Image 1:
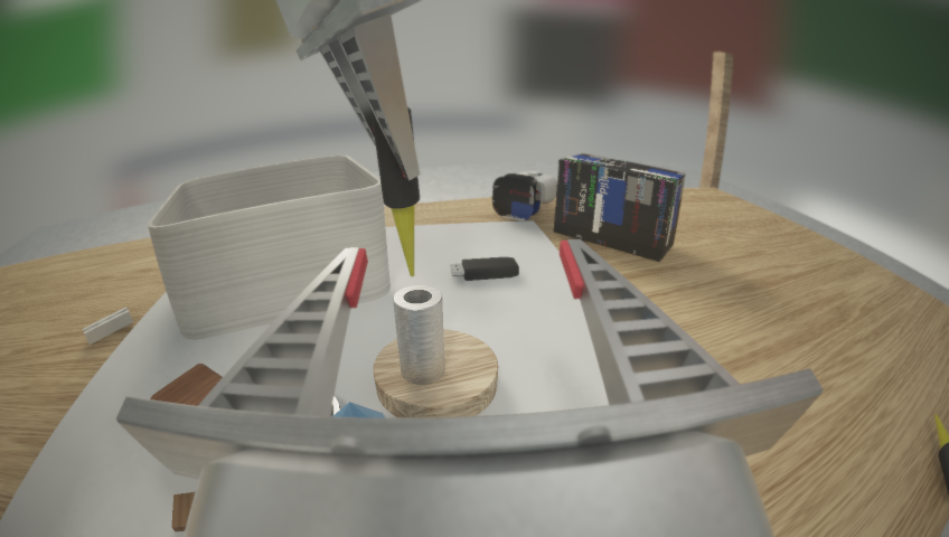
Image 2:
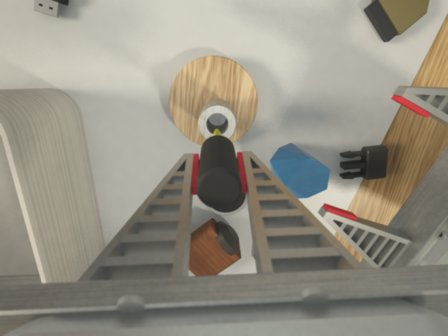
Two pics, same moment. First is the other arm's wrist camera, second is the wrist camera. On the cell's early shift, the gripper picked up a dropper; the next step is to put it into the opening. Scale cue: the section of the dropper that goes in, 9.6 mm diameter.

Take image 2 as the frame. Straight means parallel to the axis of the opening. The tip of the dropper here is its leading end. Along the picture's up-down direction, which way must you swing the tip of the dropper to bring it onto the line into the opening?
Downward
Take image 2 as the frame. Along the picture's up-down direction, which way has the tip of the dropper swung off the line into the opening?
Upward
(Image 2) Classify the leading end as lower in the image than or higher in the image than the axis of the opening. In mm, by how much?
lower, 1.6 mm
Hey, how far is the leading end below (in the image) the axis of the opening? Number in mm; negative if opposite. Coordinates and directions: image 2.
1.6
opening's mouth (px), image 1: (417,296)
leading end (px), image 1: (412,275)
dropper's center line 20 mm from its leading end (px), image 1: (406,230)
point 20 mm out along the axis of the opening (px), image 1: (414,252)
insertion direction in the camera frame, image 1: [-0.01, 0.90, 0.43]
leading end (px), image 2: (217,130)
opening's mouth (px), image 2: (217,124)
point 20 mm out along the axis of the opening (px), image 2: (217,131)
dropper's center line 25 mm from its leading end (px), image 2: (217,145)
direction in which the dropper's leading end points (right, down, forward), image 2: [-0.03, -0.39, 0.92]
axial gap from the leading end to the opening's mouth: 10.0 mm
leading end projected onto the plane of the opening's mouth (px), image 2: (217,127)
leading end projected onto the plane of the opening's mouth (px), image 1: (413,297)
